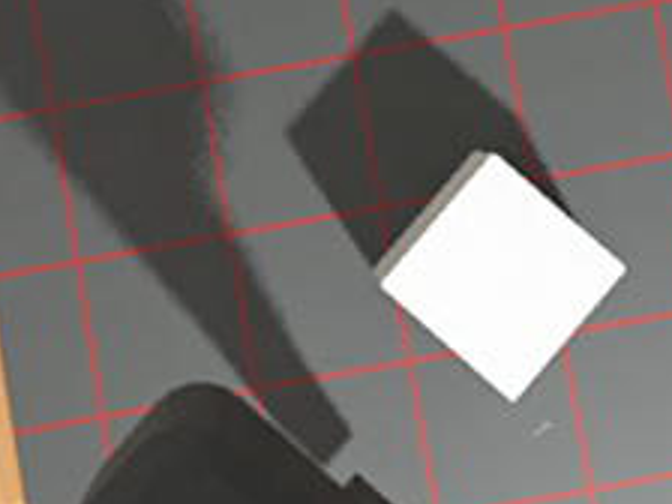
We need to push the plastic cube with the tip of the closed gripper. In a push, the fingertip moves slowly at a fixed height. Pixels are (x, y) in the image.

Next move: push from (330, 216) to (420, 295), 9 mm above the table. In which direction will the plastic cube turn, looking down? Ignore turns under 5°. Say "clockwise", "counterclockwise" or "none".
counterclockwise
